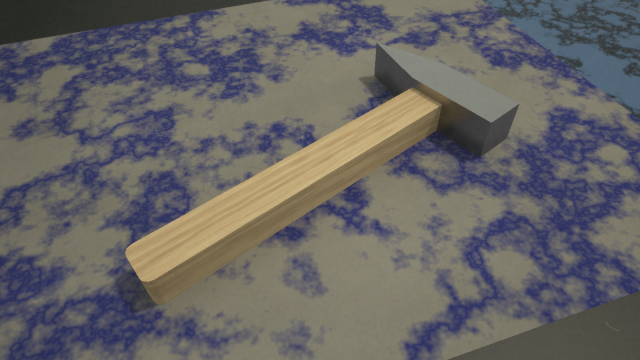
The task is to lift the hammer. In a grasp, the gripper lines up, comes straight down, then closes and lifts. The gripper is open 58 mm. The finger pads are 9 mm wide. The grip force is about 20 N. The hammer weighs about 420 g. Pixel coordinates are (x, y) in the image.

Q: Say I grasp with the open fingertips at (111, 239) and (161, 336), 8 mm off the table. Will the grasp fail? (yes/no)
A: yes
